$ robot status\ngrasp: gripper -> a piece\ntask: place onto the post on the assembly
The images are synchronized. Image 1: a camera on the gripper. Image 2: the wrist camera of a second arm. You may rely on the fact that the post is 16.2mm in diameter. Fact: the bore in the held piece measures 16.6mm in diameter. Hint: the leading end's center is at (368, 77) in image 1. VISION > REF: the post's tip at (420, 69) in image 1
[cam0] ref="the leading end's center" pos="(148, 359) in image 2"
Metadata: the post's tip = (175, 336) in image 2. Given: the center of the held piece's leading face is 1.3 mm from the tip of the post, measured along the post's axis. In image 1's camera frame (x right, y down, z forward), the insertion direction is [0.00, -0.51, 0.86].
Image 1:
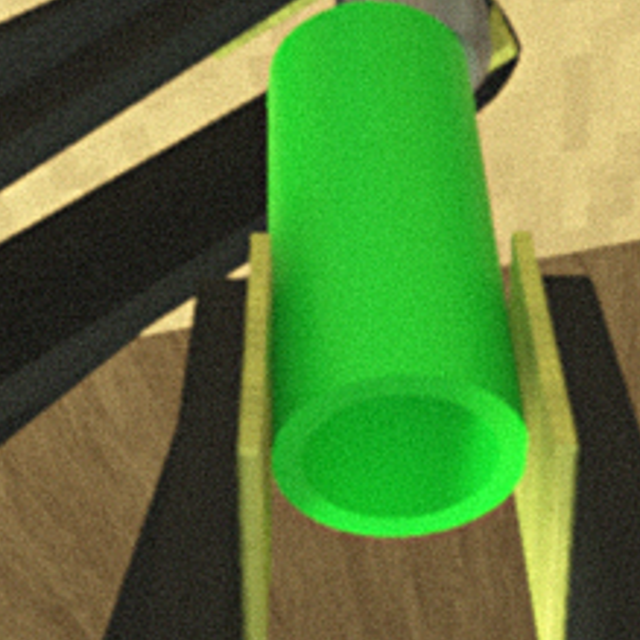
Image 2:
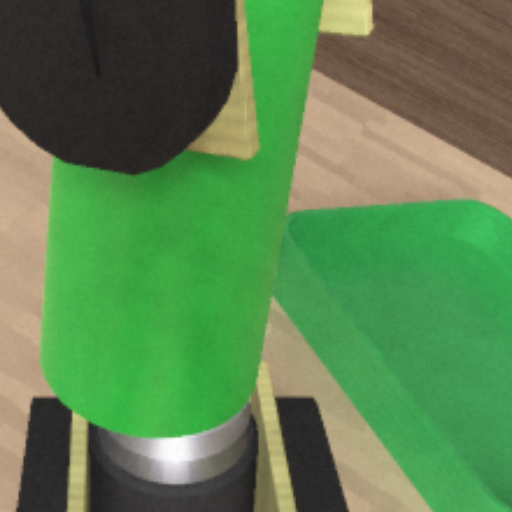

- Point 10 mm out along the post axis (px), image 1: (425, 128)
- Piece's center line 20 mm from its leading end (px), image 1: (379, 213)
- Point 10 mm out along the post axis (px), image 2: (178, 257)
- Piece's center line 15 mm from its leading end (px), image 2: (163, 236)
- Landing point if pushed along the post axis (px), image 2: (148, 368)
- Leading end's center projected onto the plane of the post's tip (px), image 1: (367, 70)
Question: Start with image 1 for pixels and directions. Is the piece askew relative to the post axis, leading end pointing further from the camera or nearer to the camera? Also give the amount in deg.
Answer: 5° nearer
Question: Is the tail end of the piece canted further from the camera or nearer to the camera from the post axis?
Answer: Further
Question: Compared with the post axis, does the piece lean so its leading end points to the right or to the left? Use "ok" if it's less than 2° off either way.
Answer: ok
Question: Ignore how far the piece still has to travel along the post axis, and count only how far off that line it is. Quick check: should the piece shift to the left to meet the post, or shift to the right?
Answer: It should shift to the right.
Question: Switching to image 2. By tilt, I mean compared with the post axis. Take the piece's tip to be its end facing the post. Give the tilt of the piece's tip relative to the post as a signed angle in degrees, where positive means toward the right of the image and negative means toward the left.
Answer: -5°
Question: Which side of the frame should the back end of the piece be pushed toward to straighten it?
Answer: Left
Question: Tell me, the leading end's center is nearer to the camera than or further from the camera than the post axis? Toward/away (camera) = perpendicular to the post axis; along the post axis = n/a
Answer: Nearer
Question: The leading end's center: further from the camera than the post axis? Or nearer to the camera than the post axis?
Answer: Nearer
